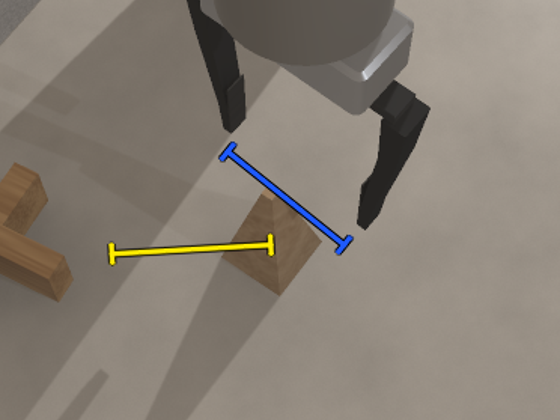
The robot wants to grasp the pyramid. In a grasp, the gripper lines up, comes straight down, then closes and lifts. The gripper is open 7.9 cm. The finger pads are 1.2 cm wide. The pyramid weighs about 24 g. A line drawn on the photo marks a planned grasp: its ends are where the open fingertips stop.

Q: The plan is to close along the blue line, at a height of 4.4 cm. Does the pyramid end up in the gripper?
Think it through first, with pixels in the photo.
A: Open fingertips: (227, 151) and (344, 244)
Way in: clear.
The fingers overlap it by 1.6 cm from their tips.
Width at the pads: 1.7 cm
Once gripped, the pads press on it about 15° from head-on.
Weight: about 24 g
Center of mass: (271, 233), 0.7 cm horizontally from the middle of where it's gripped
The pads can hold that.
Answer: Yes.
